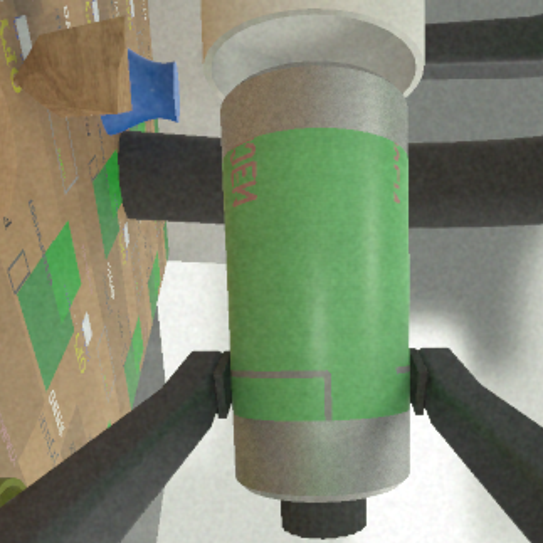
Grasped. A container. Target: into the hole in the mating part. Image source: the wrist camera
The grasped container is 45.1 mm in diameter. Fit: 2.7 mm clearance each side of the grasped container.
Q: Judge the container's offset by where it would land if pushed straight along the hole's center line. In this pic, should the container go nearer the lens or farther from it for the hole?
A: Farther
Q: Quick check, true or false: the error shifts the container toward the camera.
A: True
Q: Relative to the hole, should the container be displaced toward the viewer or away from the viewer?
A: Away from the viewer
